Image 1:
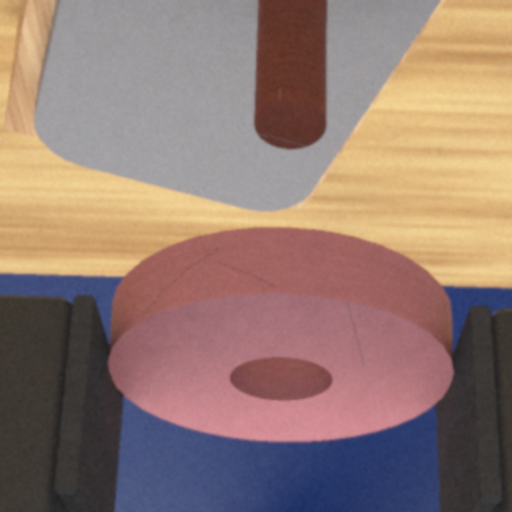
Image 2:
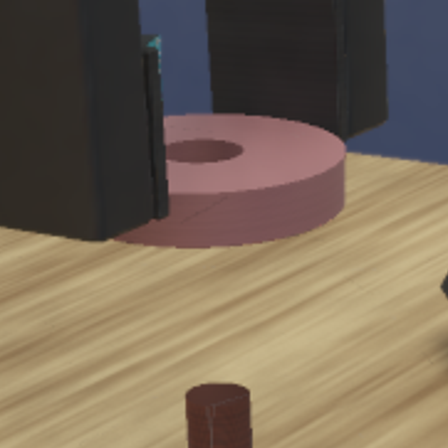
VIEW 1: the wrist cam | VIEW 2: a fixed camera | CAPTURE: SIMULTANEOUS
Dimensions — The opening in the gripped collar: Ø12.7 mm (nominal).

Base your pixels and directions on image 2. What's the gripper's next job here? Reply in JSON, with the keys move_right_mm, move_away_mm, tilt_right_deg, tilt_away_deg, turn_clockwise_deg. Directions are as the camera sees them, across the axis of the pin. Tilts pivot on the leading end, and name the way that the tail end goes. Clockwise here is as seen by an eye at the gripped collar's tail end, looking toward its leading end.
{"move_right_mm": 0.9, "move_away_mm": 0.0, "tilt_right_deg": -2, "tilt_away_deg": 1, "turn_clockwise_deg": 0}
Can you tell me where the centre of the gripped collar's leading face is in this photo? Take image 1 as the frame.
(282, 321)
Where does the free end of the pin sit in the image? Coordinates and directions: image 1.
(290, 124)
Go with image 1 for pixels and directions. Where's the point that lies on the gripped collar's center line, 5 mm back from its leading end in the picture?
(281, 357)
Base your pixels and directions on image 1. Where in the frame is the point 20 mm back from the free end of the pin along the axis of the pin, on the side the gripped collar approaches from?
(287, 250)
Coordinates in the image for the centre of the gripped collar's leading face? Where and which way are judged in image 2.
(201, 202)
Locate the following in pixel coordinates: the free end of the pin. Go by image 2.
(217, 394)
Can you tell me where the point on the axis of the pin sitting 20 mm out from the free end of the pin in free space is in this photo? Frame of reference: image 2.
(211, 271)
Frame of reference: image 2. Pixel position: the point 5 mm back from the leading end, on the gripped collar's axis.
(200, 170)
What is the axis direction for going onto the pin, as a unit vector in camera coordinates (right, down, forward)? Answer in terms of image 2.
[0.08, 0.96, 0.28]
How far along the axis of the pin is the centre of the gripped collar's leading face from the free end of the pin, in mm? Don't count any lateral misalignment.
30.8 mm
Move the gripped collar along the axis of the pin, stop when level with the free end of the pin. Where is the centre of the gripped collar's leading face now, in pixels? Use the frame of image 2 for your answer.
(211, 394)
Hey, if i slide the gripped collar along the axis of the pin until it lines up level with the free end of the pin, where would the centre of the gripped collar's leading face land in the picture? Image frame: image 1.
(286, 121)
